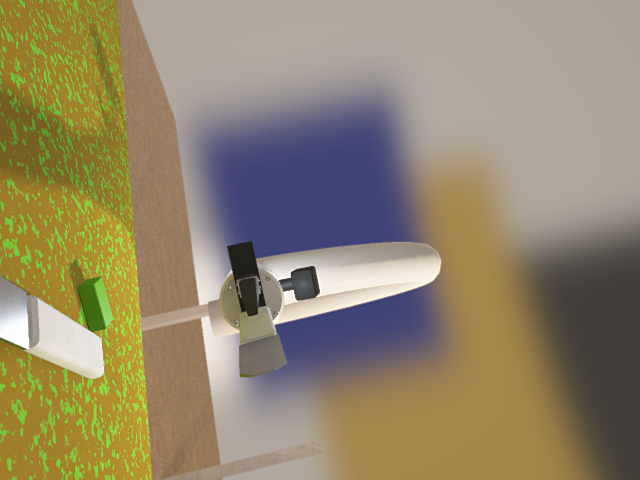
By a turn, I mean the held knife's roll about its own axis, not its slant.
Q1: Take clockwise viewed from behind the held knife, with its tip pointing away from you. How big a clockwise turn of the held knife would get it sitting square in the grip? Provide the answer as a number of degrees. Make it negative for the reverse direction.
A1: -3

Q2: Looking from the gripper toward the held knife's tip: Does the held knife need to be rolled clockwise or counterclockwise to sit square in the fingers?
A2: counterclockwise

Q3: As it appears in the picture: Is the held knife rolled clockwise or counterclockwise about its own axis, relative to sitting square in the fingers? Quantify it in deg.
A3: counterclockwise, 3°
